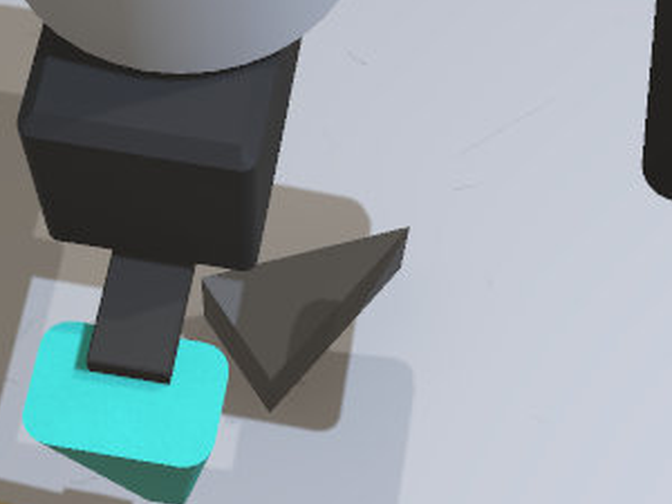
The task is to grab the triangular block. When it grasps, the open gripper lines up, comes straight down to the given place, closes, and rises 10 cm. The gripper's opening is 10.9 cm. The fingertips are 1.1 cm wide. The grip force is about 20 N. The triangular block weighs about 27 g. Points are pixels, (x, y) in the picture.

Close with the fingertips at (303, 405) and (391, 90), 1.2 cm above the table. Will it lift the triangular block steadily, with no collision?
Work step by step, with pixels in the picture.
Way in: clear.
The fingers overlap it by 1.6 cm from their tips.
Width at the pads: 1.7 cm
Once gripped, the pads press on it about 15° from head-on.
Weight: about 27 g
Center of mass: (293, 313), 1.0 cm horizontally from the middle of where it's gripped
The pads can hold that.
Answer: Yes.
